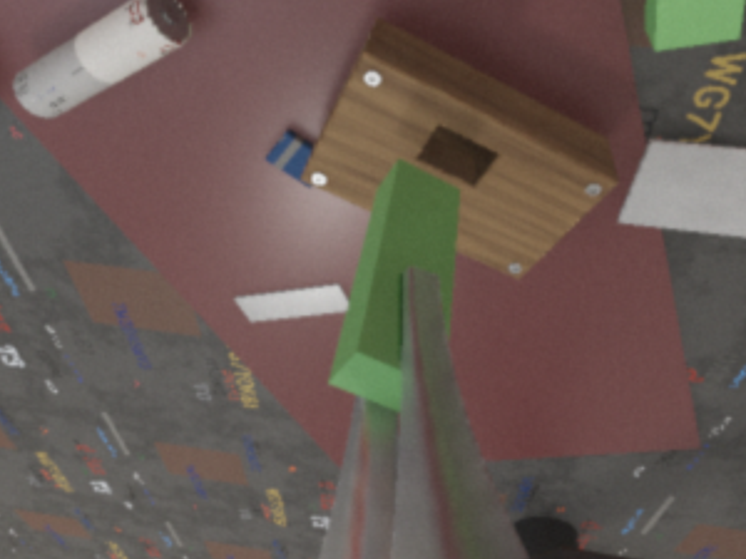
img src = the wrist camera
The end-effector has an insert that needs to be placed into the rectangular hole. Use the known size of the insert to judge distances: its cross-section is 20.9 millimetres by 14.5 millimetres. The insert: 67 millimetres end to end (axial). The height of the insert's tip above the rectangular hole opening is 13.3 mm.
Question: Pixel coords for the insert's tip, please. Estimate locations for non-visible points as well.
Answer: (418, 189)
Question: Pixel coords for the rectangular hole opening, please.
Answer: (457, 156)
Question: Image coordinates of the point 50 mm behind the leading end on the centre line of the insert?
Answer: (396, 323)
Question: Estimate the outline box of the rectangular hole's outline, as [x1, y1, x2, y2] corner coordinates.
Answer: [416, 124, 499, 186]
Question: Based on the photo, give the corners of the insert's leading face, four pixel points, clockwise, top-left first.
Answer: (399, 157), (460, 189), (435, 219), (376, 190)
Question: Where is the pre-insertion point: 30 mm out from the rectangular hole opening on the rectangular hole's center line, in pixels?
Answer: (451, 221)
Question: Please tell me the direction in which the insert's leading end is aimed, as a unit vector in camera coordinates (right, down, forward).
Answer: [0.14, -0.65, 0.75]
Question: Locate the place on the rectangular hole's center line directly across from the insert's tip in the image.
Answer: (454, 183)
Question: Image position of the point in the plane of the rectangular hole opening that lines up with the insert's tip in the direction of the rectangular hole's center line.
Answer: (422, 163)
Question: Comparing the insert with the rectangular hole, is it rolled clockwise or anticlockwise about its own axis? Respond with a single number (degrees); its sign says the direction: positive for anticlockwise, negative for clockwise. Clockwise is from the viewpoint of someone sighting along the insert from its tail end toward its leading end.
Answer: -1.9
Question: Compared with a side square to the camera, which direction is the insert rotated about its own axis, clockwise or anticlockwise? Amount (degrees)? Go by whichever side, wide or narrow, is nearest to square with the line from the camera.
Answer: Clockwise, 22.3°
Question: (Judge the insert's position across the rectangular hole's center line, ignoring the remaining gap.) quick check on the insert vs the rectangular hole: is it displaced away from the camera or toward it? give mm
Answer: away from the camera, 4.1 mm
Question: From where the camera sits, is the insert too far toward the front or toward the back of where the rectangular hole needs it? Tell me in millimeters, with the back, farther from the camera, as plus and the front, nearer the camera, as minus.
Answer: +4.1 mm
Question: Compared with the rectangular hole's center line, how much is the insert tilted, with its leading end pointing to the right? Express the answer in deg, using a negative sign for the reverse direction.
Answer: 0.0
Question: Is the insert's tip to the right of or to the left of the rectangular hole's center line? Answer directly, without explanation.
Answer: Left
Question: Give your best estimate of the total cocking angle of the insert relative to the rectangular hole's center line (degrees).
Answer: 0.0°
